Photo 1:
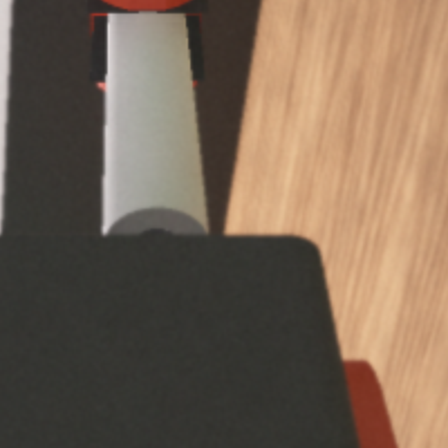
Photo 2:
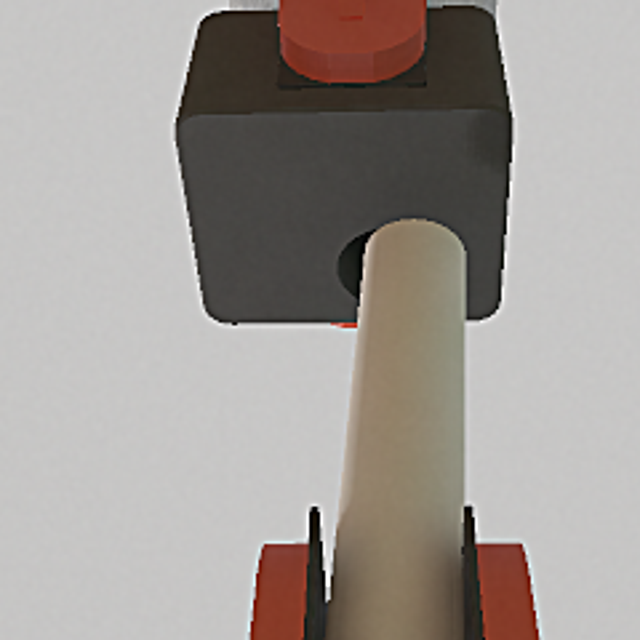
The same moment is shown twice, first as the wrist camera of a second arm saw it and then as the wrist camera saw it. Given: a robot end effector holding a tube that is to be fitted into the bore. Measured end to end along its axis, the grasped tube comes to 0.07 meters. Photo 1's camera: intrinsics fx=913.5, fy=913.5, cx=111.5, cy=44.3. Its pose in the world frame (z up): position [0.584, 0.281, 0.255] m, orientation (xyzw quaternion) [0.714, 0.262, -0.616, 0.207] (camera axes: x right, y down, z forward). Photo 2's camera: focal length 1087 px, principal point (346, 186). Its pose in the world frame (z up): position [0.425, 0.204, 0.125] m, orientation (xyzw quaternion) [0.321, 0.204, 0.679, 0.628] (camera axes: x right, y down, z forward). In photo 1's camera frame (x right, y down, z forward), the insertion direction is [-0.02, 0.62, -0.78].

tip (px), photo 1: (156, 245)
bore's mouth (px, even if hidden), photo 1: (71, 319)
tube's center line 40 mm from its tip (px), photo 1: (148, 56)
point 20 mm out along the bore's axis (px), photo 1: (79, 191)
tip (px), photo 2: (415, 256)
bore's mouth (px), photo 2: (391, 268)
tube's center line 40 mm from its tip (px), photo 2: (400, 532)
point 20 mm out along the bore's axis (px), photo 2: (394, 378)
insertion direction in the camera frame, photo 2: [0.02, -0.63, 0.77]
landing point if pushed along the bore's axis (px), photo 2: (413, 214)
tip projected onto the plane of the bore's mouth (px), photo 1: (157, 303)
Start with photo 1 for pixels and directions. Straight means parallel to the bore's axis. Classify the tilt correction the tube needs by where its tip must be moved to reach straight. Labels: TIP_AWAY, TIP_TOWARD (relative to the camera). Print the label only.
TIP_AWAY
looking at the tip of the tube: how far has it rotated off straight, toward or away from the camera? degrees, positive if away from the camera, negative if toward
-4°
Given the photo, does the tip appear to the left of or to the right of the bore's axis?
right
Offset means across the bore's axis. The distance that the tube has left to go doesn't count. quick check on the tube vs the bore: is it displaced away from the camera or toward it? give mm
toward the camera, 3.3 mm
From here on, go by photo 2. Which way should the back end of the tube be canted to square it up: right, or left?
It should be canted right.
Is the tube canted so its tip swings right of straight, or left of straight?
Right
